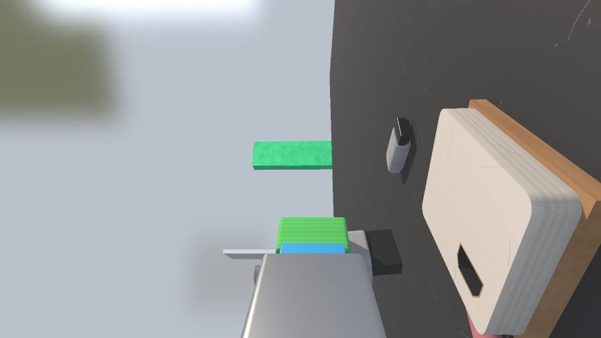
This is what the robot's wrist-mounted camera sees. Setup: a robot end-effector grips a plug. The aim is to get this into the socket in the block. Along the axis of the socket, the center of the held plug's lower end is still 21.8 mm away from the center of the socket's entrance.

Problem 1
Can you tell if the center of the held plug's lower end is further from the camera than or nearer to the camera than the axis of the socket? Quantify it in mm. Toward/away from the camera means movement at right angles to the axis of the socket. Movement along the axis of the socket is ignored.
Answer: 5.8 mm further

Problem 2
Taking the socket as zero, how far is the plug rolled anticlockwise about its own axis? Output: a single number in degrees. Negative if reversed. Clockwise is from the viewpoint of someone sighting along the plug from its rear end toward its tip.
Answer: 0

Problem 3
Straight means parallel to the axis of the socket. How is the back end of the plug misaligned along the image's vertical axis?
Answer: Tilted down

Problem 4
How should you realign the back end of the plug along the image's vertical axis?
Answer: Tilt it up

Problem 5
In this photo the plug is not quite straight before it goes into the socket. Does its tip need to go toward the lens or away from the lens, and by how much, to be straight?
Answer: Away from the lens, 3°

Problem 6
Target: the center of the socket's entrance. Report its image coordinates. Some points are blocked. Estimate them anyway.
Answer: [468, 272]

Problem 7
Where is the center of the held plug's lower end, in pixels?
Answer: [396, 253]

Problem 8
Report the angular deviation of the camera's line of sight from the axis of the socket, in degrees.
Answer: 67

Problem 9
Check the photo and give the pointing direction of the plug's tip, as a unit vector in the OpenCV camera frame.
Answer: [0.99, -0.10, -0.07]

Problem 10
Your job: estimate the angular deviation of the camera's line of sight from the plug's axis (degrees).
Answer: 80

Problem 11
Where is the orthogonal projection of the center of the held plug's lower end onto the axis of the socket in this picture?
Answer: [401, 271]

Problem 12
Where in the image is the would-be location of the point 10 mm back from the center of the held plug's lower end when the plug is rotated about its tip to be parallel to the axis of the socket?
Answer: [368, 253]

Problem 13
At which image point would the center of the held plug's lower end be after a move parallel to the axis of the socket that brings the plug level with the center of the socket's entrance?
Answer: [458, 253]
